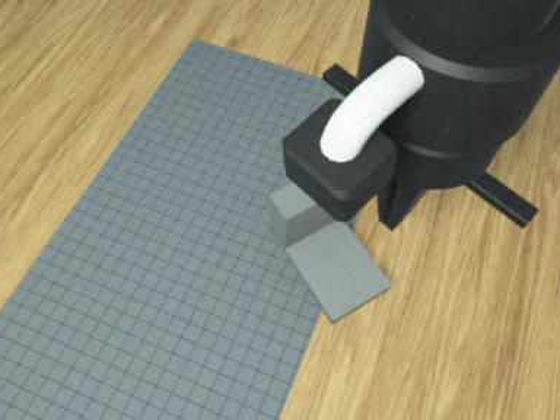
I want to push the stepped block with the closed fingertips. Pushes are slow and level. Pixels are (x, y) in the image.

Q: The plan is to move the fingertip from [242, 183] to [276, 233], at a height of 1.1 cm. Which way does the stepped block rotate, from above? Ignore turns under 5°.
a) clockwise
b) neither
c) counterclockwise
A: c
